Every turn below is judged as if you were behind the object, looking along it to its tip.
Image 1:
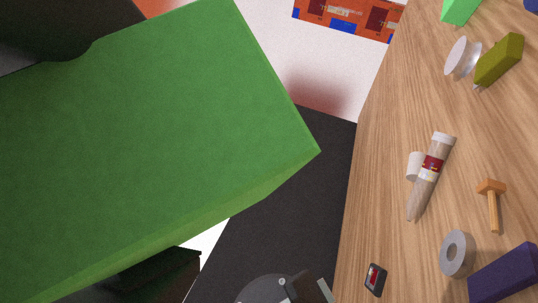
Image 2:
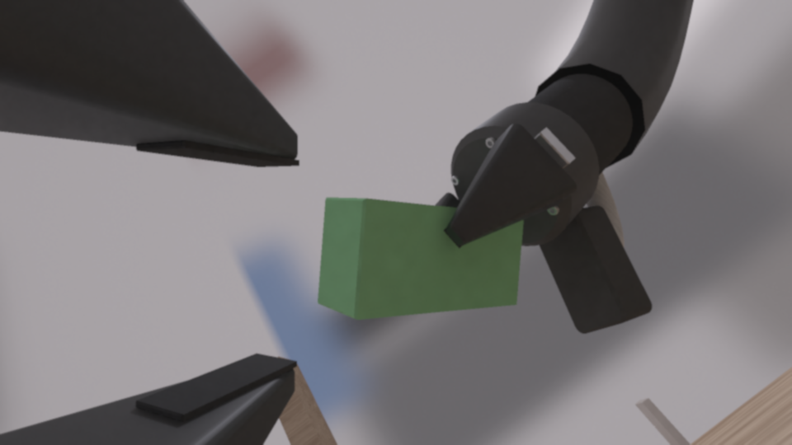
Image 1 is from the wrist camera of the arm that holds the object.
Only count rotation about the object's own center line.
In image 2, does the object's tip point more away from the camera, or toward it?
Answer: Toward
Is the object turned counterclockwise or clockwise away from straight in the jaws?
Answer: Counterclockwise
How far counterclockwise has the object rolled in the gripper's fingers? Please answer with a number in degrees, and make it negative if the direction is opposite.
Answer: 28
